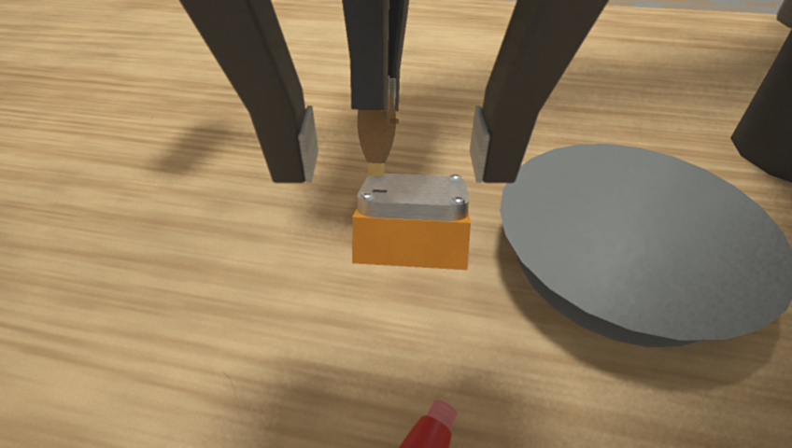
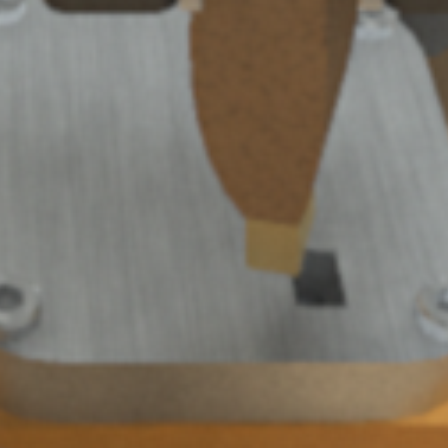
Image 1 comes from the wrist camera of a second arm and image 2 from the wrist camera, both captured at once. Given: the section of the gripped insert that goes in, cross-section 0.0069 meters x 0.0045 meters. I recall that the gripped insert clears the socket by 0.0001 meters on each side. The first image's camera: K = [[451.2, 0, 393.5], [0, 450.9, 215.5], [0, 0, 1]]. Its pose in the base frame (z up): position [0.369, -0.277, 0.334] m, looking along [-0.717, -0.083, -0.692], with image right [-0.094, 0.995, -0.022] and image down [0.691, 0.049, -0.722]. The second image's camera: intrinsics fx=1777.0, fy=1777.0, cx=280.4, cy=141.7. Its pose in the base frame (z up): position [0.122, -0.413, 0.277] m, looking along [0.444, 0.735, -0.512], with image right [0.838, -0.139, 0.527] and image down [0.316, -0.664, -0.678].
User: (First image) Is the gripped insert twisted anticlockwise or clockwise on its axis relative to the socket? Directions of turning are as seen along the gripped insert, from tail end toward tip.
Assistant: Clockwise

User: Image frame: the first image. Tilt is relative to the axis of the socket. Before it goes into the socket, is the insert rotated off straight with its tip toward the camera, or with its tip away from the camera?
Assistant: It's rotated with its tip toward the camera.

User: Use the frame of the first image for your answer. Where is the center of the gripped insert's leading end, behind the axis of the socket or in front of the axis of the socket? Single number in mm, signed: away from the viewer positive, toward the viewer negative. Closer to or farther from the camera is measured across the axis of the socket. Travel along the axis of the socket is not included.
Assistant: 5

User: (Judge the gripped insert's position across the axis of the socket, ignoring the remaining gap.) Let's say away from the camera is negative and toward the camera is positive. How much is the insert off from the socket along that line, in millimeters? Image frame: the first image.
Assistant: -5 mm

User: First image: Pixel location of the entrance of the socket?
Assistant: [379, 191]

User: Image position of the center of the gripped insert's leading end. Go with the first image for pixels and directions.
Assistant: [376, 175]

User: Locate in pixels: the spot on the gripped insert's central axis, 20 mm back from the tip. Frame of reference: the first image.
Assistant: [376, 135]

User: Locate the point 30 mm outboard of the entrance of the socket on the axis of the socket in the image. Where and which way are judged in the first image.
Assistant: [380, 130]

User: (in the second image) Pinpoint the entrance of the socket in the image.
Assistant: [316, 277]

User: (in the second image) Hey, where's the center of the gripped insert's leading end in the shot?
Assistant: [280, 245]

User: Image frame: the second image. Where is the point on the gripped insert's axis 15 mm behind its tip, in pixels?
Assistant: [280, 116]

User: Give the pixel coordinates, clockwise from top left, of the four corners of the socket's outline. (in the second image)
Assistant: [284, 249], [334, 250], [347, 306], [296, 306]

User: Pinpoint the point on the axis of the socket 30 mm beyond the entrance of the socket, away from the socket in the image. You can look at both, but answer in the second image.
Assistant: [379, 14]

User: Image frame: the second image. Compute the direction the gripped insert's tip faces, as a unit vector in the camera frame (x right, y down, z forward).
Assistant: [0.00, 0.73, 0.68]

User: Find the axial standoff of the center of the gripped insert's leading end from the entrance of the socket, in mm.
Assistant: 7

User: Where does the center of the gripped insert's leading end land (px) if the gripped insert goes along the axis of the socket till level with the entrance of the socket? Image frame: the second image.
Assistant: [269, 297]

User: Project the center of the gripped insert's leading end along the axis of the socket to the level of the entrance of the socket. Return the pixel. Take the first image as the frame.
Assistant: [376, 188]

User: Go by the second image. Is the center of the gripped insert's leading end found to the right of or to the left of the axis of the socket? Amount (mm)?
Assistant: 4 mm left

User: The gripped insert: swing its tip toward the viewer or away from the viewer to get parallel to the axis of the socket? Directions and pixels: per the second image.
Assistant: Toward
